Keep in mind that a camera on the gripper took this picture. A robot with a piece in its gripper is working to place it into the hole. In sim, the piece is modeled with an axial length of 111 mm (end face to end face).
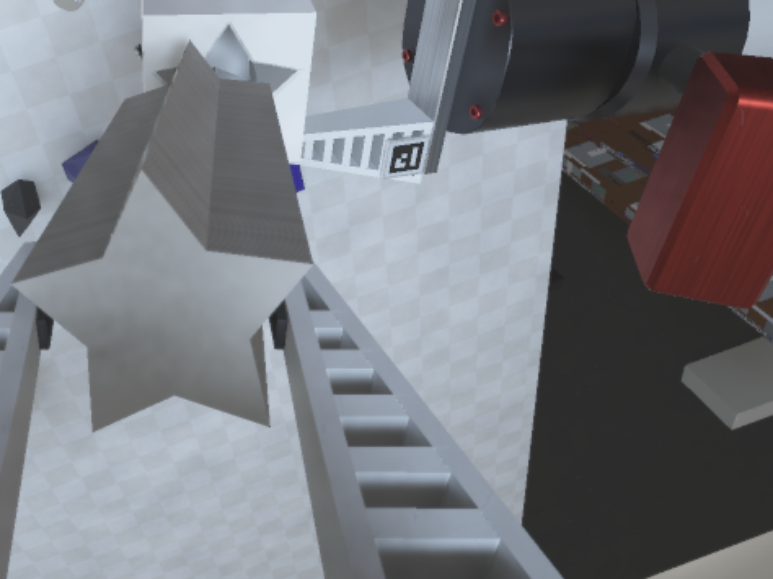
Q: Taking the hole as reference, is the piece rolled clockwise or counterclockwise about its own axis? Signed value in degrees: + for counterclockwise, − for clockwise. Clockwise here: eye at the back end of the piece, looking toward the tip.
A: 8
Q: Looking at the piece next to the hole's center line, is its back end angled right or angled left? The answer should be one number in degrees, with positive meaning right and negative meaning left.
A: -4
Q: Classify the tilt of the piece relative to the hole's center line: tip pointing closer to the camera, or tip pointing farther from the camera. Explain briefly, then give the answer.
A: Tip at (199, 114)
50 mm back along its center line: (188, 171)
If it were straight, that would be at (211, 226)
The difference has a component of 51.1 px closer to the camera
At about 3.48 px/mm, that's 51.1 / 3.48 = 14.7 mm
Its back end leans asin(14.7 / 50) = 17° that way, so its tip points farther from the camera
Answer: farther
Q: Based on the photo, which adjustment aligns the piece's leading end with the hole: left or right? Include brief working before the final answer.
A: Tip at (199, 114), hole at (226, 92)
Gap along the axis ≈ 12.4 mm
Pushed straight in, it lands at (196, 93)
Its miss has a component of 29.2 px left
Scale that way ≈ 3.26 px/mm
Offset = 29.2 / 3.26 = 9.0 mm
Answer: right
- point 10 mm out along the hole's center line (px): (229, 109)
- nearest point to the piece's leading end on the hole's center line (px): (230, 113)
